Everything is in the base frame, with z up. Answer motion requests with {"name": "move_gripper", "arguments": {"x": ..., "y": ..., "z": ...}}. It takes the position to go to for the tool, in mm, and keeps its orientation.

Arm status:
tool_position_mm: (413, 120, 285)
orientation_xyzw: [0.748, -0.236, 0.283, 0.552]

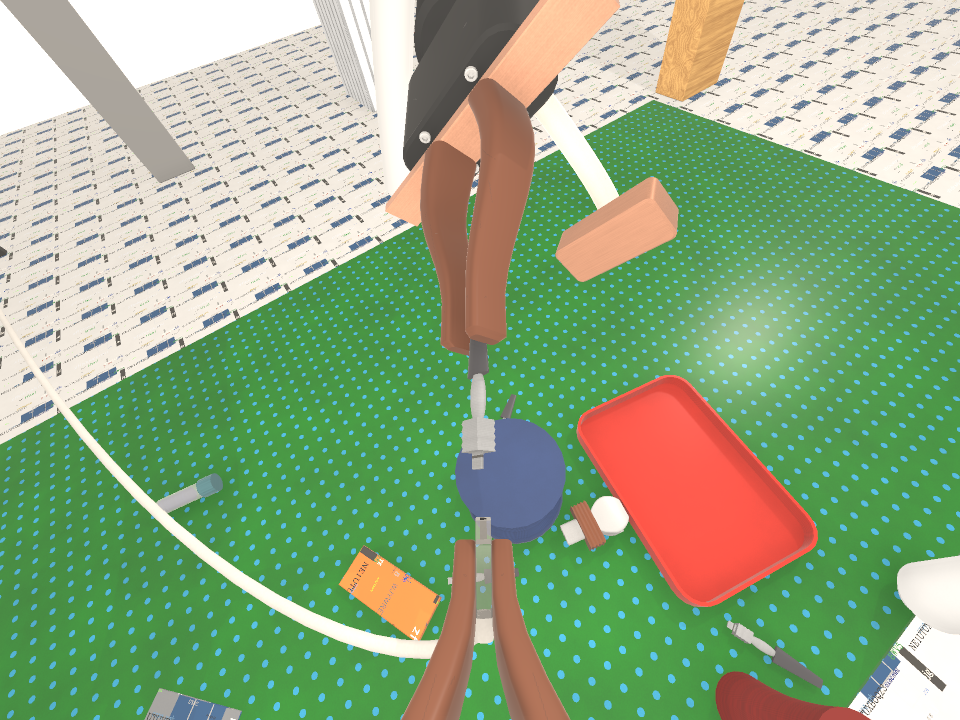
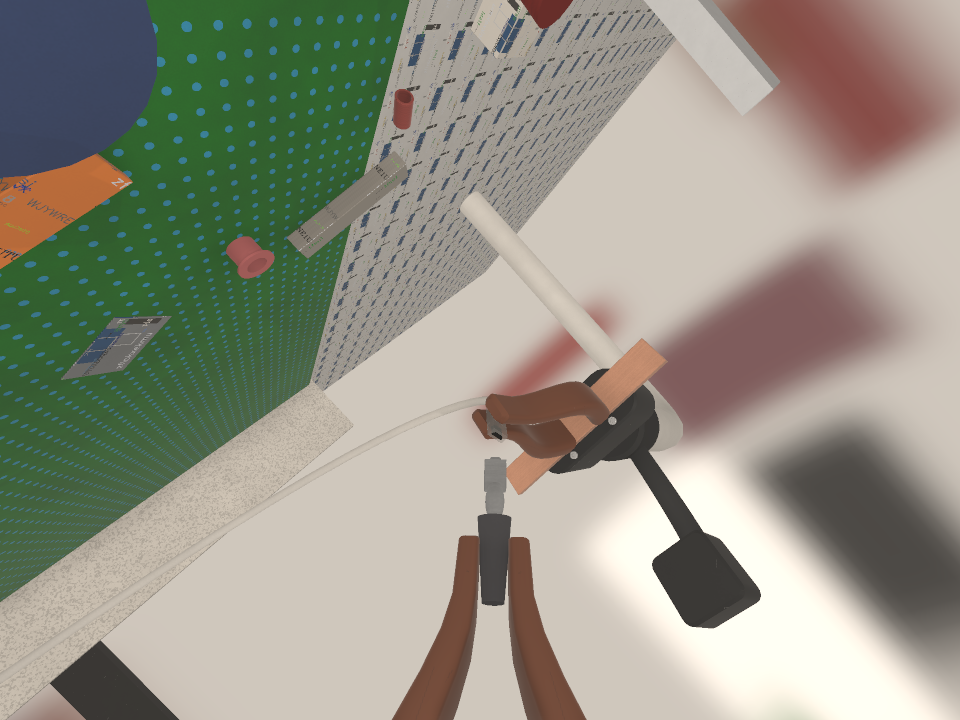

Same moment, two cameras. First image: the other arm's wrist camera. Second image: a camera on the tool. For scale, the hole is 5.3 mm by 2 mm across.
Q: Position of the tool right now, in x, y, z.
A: (413, 120, 285)

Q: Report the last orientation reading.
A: [0.748, -0.236, 0.283, 0.552]
